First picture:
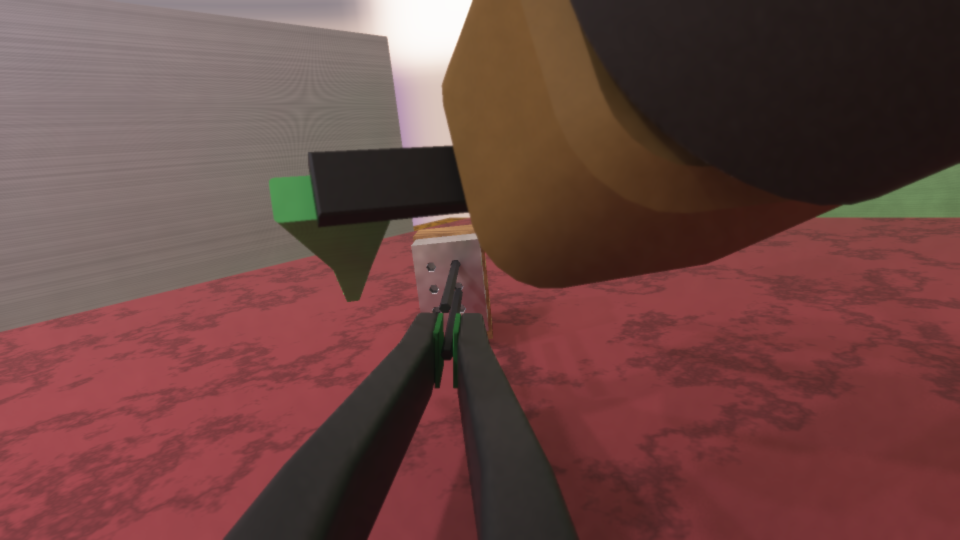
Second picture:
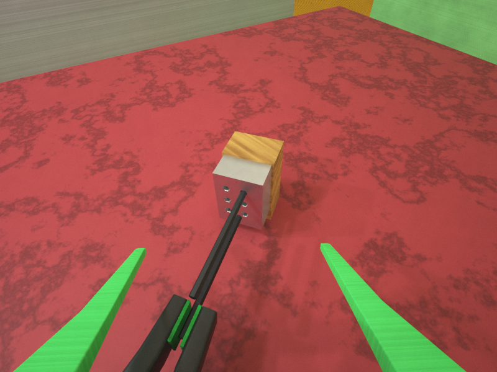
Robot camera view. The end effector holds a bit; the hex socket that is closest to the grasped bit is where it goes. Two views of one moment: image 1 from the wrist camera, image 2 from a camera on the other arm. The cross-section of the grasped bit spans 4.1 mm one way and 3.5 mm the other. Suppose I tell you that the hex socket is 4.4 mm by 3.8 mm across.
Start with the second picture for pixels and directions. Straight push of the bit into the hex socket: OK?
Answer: Not yet. Turn the bit 6 degrees anticlockwise, as seen from its back end. Then guide it straight in.
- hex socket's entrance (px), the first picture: (458, 286)
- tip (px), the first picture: (458, 292)
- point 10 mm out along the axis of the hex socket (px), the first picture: (457, 292)
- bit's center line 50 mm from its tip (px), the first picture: (451, 331)
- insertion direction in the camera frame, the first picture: [0.01, -0.23, 0.97]
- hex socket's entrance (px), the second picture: (244, 204)
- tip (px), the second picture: (239, 216)
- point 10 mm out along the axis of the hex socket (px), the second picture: (238, 216)
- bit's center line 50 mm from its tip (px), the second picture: (202, 295)
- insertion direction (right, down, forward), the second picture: [0.34, -0.70, 0.63]
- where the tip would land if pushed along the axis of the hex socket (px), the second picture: (244, 204)
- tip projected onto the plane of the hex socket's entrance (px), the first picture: (459, 286)

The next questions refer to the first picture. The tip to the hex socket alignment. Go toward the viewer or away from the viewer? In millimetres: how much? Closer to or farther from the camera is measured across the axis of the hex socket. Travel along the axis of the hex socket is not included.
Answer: 0 mm
